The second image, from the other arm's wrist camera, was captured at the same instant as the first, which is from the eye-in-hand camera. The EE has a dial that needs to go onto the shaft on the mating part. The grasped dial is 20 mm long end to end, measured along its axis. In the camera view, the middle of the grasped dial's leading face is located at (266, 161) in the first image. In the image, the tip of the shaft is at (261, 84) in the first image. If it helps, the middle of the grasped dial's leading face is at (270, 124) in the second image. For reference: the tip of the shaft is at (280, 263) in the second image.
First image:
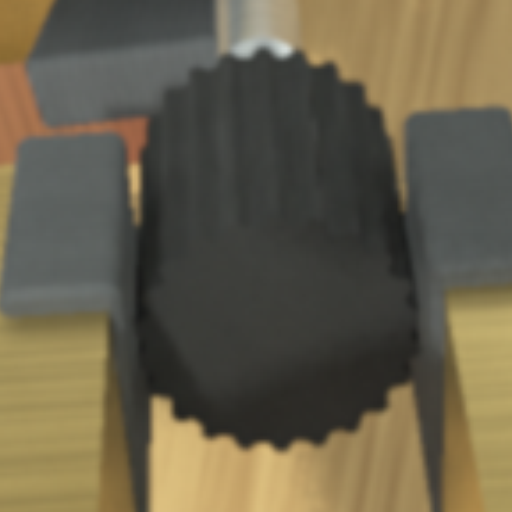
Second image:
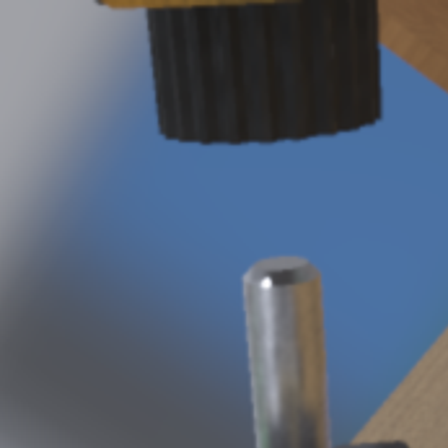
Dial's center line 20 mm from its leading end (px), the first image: (278, 338)
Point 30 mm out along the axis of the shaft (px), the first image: (277, 332)
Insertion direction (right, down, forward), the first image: [-0.04, -0.60, 0.80]
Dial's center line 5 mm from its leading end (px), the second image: (265, 54)
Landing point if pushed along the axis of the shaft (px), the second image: (280, 263)
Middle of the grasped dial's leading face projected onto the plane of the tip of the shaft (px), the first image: (261, 84)
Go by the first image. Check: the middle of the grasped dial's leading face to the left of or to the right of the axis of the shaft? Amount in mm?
0 mm
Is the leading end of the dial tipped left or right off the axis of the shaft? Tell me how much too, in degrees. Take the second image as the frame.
0 degrees
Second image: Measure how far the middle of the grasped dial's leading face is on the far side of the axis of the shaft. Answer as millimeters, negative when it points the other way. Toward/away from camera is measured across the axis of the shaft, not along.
0
